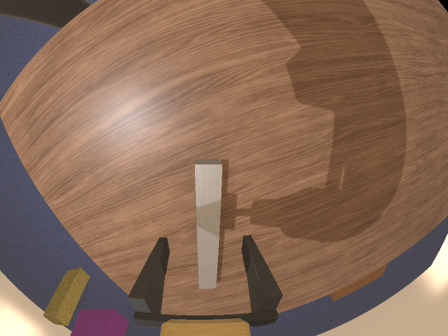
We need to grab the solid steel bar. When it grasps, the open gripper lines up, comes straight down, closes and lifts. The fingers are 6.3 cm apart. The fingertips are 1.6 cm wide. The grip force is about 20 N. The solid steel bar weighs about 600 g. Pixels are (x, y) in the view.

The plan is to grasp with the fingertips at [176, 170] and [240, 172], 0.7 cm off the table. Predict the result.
It swings in the fingers, since they grip too far from its center of mass.
